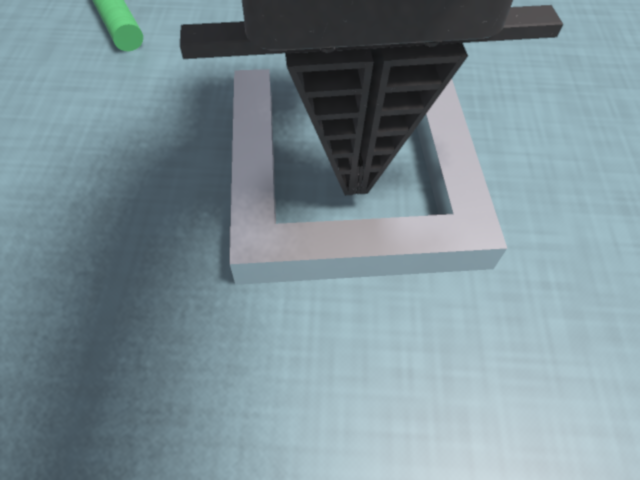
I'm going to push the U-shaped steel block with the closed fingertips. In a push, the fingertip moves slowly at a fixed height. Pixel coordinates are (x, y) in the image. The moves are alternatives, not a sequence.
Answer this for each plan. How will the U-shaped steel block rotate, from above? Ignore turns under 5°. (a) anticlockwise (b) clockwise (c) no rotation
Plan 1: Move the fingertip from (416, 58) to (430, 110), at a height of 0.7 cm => b
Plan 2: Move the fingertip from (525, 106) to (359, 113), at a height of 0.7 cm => a
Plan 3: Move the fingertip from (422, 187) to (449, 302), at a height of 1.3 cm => b
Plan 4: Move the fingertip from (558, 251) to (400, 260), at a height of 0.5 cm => b
